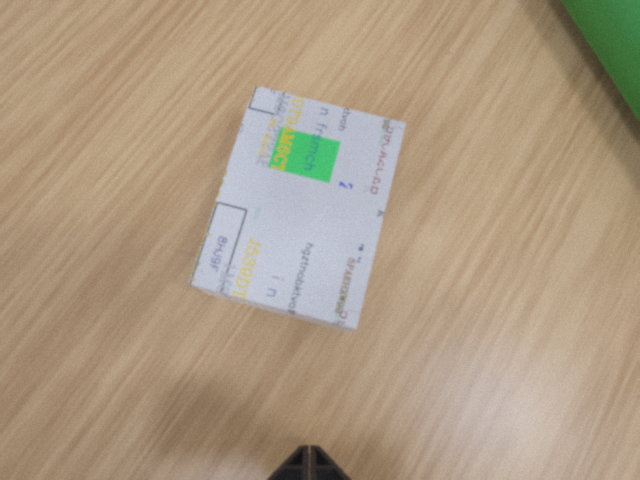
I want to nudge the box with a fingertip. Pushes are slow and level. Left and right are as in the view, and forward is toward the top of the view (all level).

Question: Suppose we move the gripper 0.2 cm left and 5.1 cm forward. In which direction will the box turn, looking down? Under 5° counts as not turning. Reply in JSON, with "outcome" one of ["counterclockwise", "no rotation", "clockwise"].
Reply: {"outcome": "no rotation"}

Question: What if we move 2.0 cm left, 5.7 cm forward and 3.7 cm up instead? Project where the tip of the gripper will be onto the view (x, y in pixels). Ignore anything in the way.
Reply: (228, 243)

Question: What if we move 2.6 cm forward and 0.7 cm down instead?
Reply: (309, 367)

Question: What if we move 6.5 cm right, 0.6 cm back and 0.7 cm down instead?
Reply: (516, 470)
